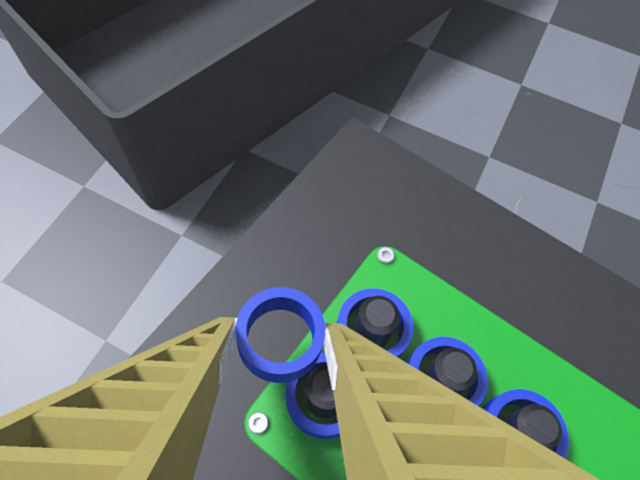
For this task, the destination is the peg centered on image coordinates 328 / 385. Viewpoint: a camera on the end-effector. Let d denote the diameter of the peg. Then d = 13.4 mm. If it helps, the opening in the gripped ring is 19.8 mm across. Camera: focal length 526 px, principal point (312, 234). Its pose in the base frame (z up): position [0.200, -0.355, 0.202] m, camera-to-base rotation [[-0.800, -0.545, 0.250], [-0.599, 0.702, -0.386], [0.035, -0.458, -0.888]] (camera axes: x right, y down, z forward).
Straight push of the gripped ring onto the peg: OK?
No. Tilt the gripped ring's tail end 2 degrees to the left and 2 degrees toward the bottom of the picture, pivoting on its bottom. Shift the gripped ring 14.8 mm to the right and 12.5 mm toward the bottom of the picture. Then guide it straight on.
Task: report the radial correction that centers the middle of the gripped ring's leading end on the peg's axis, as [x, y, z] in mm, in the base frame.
[-19.3, 1.2, 0.0]
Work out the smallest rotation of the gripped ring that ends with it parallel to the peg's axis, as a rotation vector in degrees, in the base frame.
[-3, 1, 0]
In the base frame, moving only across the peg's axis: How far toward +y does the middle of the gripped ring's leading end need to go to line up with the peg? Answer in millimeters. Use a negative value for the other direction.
1.2
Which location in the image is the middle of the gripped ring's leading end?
(280, 340)
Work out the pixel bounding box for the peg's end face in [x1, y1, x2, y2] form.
[312, 369, 343, 401]
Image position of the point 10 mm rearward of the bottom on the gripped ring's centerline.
(280, 329)
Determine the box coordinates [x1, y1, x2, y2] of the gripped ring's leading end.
[237, 300, 322, 383]
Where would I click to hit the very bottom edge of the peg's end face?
(328, 401)
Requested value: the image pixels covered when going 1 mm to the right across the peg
3.3
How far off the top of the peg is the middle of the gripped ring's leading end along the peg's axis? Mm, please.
Unclear from nearly end-on: about 0 to 9 mm. A side view would settle it.
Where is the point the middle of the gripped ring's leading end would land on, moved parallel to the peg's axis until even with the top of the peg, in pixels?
(280, 343)
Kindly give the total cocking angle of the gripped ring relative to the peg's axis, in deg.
3
